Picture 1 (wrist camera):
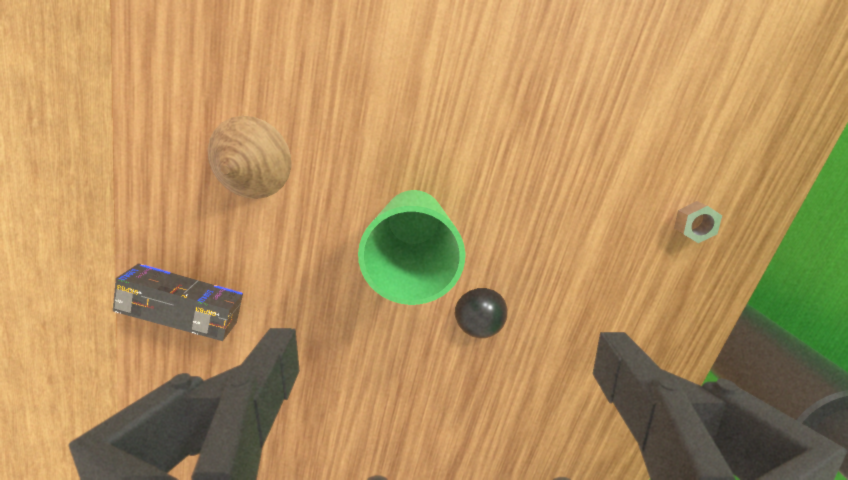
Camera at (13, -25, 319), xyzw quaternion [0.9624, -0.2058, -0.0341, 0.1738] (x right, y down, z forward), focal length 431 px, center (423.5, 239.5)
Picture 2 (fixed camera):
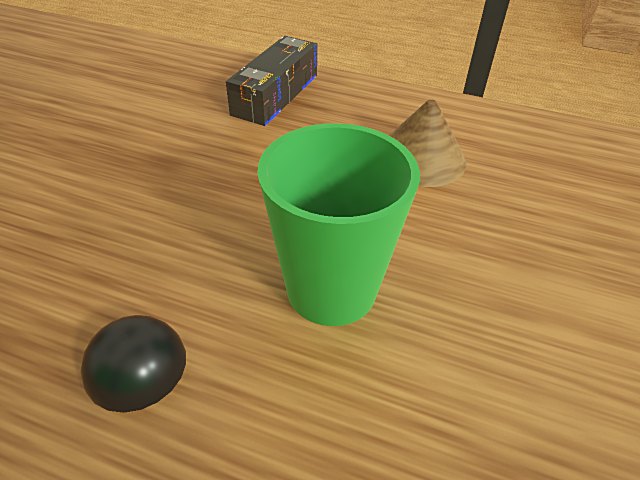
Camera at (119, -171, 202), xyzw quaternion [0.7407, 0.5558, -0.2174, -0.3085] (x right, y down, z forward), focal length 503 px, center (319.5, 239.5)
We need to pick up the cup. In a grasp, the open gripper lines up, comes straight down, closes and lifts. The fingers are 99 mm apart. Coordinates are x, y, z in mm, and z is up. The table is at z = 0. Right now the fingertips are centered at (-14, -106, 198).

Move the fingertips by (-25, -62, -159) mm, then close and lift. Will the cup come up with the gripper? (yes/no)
no
